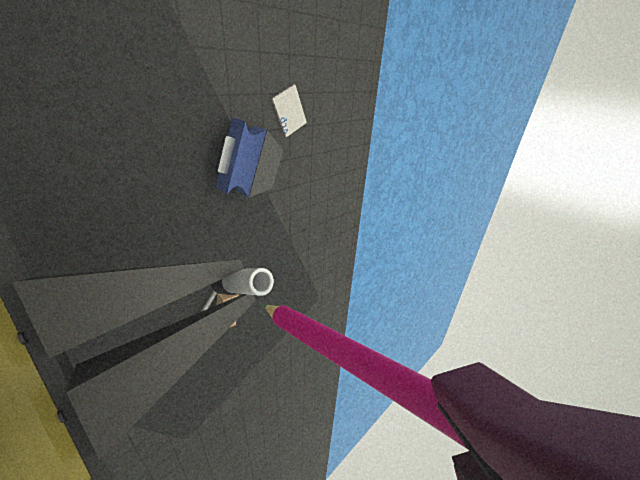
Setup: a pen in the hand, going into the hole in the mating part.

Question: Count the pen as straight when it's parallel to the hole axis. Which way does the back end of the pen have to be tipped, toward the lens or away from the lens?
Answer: Away from the lens
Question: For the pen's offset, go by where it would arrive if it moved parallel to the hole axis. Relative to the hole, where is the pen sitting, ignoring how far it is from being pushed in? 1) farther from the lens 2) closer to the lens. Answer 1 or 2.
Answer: 2
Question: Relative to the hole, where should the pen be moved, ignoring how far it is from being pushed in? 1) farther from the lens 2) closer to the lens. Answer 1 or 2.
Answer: 1
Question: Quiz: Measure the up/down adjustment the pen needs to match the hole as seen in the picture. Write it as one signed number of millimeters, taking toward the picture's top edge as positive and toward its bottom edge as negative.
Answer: +11.4 mm
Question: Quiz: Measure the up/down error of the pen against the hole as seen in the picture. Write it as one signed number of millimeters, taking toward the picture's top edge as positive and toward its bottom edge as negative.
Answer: -11.4 mm
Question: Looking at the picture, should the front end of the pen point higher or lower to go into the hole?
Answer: lower
